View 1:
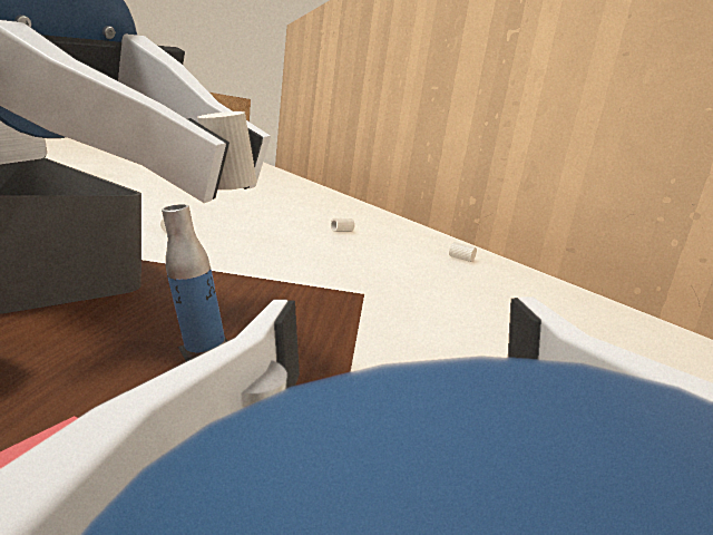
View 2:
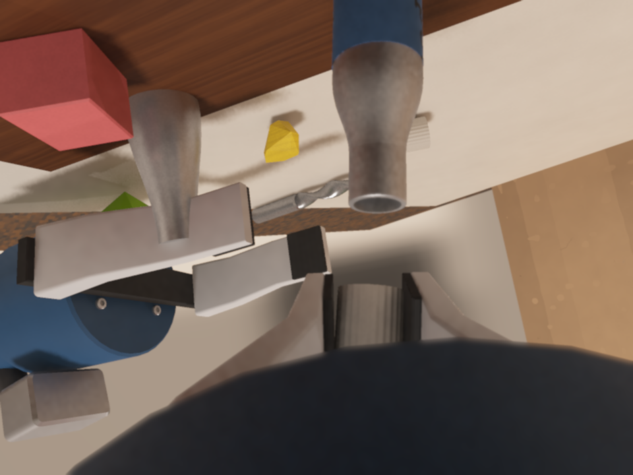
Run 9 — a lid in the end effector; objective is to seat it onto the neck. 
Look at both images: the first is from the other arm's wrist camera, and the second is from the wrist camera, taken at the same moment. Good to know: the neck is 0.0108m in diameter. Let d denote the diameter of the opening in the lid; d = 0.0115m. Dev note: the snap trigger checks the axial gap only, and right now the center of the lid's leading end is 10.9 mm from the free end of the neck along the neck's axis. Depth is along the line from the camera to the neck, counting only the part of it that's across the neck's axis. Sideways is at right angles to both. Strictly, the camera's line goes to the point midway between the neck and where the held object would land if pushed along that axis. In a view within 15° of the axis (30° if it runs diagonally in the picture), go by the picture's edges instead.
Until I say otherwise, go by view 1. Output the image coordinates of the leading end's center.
(234, 184)

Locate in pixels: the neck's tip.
(175, 207)

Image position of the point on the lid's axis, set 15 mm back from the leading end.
(226, 142)

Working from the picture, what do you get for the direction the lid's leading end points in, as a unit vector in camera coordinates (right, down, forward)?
[0.07, 0.90, 0.43]

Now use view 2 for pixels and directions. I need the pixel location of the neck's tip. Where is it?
(377, 205)

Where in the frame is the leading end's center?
(370, 289)

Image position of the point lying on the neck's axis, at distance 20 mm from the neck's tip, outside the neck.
(377, 313)

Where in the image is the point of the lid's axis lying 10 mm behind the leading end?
(369, 331)

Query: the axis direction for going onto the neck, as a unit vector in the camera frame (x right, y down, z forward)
[0.03, -0.97, 0.25]

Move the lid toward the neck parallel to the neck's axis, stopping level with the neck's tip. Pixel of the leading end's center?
(371, 245)

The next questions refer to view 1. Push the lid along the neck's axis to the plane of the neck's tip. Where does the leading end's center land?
(239, 212)

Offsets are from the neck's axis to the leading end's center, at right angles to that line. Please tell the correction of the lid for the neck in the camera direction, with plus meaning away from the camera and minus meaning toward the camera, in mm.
+22.7 mm

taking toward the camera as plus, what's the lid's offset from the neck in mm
+22.7 mm

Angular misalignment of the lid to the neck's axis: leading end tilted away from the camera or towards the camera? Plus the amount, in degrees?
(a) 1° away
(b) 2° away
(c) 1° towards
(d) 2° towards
b

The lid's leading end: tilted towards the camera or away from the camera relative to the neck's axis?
away

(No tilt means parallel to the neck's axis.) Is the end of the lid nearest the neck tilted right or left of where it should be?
right

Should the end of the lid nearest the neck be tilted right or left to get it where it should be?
left
